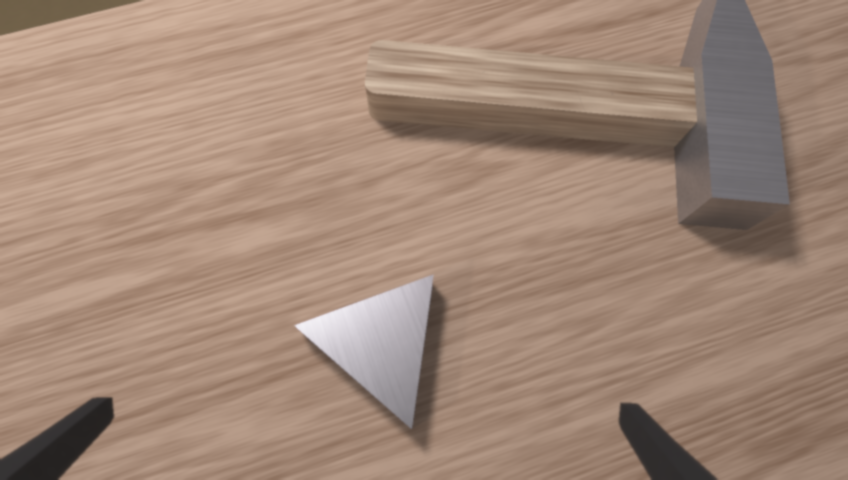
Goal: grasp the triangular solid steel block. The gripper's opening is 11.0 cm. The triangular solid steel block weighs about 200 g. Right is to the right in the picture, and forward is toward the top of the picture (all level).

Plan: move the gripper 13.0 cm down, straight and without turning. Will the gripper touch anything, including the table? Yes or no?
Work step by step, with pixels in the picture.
Path of the gripper's tip: (367, 409) to (390, 420)
Height above the table: 11.8 cm to -1.2 cm
After 11.8 cm, a finger hits the table at (522, 426).
Answer: Yes
